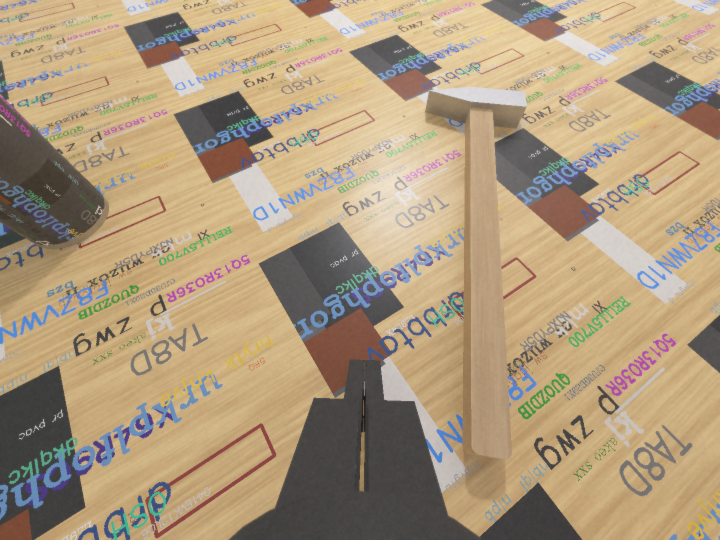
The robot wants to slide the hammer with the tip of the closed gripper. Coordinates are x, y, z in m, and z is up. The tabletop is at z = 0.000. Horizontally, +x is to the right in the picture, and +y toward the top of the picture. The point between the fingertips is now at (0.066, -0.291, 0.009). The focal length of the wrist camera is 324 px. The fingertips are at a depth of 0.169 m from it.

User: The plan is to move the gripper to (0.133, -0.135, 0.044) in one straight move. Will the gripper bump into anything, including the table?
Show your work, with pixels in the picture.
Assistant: Path of the gripper's tip: (364, 377) to (463, 123)
Height above the table: 0.009 m to 0.044 m
Nothing is in the way.
Answer: No

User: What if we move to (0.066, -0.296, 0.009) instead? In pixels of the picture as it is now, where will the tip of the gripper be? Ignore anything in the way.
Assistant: (364, 388)

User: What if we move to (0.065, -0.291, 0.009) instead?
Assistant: (361, 377)

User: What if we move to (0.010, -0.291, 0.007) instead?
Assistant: (257, 378)
